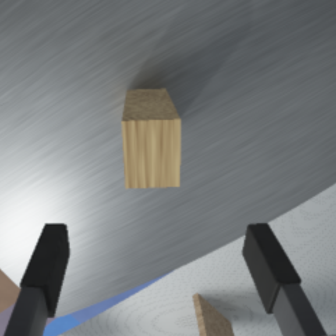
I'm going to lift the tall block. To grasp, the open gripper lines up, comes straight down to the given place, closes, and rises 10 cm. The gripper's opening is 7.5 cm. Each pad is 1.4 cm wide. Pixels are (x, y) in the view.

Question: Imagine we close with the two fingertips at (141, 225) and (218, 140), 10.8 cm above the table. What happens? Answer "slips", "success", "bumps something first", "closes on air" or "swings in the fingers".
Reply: closes on air
